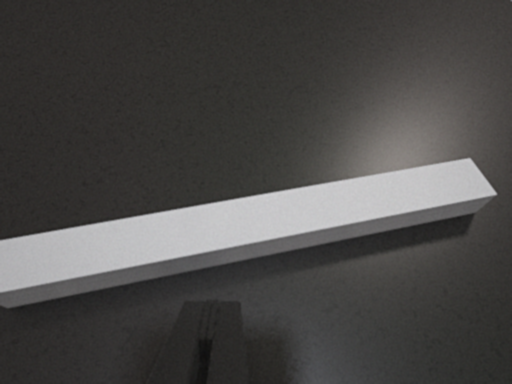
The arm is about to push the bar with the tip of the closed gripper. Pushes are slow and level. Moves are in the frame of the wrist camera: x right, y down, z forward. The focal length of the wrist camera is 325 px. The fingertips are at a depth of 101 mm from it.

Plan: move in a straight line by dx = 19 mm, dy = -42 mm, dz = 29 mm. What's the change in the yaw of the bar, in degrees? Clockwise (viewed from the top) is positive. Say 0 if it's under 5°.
14

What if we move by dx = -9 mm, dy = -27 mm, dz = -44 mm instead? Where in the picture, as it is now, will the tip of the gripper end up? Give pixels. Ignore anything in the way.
(128, 249)

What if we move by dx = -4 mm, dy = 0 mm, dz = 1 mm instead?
(199, 310)
